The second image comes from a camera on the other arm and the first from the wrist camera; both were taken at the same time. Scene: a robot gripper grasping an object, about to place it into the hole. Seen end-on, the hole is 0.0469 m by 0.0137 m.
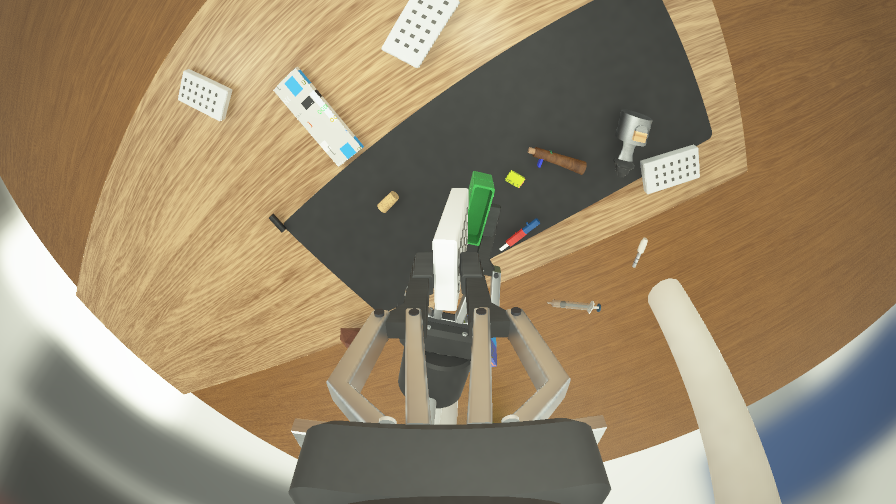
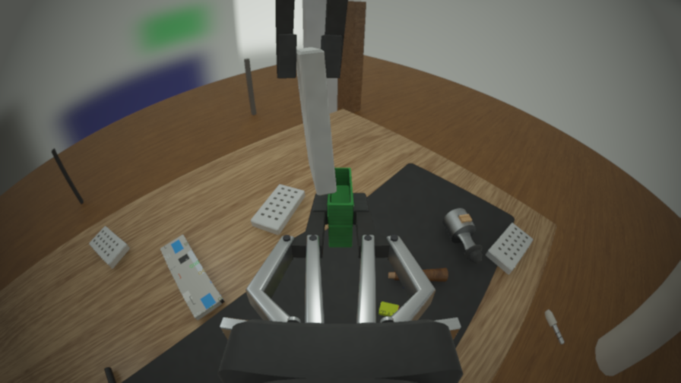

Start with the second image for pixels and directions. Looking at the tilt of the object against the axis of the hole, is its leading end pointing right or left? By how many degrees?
Right, 4.0°

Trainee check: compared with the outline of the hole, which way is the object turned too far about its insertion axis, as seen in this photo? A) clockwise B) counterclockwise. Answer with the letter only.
B

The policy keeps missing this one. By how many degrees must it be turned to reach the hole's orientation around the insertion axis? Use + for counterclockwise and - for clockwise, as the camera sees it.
-12.5°

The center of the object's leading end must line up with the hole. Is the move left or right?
Right
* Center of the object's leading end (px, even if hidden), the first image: [459, 216]
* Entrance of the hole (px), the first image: [476, 216]
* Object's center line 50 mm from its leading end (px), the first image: [452, 247]
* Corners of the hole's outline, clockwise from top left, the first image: [475, 186], [493, 190], [477, 244], [461, 240]
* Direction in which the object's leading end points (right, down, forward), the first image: [0.12, -0.48, 0.87]
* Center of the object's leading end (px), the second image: [321, 177]
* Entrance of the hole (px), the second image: [340, 183]
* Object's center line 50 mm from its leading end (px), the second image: [313, 107]
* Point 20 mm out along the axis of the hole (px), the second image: [340, 158]
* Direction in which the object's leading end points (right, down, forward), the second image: [0.07, 0.83, 0.56]
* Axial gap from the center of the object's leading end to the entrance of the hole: 5.5 mm
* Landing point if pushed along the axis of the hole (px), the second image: [321, 184]
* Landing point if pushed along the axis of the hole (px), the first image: [460, 213]
